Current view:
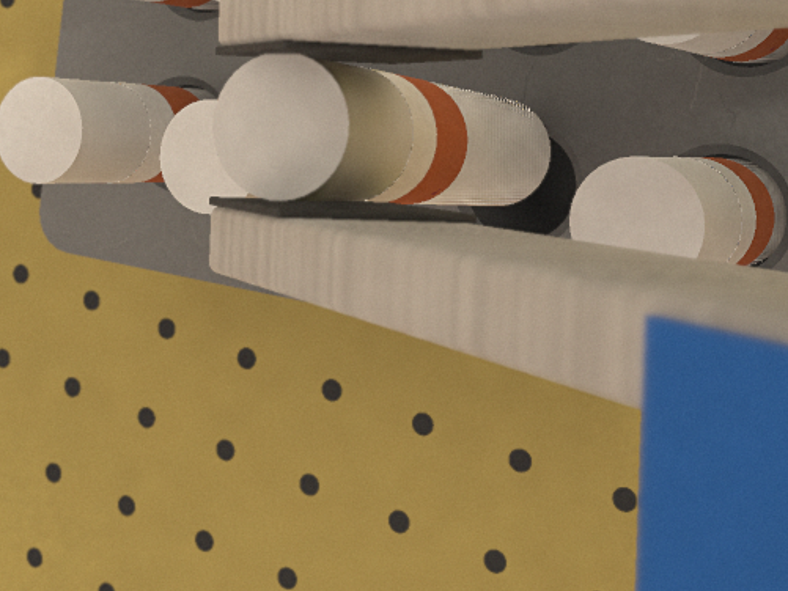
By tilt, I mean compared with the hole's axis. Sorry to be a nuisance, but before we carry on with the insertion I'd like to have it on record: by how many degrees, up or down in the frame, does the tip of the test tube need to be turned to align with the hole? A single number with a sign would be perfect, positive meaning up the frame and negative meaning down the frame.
+2°
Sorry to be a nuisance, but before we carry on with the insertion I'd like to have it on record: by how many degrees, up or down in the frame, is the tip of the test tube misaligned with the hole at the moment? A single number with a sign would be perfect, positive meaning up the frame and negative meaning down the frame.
-2°
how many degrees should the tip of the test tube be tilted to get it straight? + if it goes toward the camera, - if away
+3°
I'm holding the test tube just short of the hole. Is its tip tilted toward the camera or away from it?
Away from the camera.
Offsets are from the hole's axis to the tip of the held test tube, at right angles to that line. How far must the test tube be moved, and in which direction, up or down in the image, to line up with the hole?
3.6 mm down
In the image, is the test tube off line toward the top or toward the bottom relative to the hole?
Toward the top
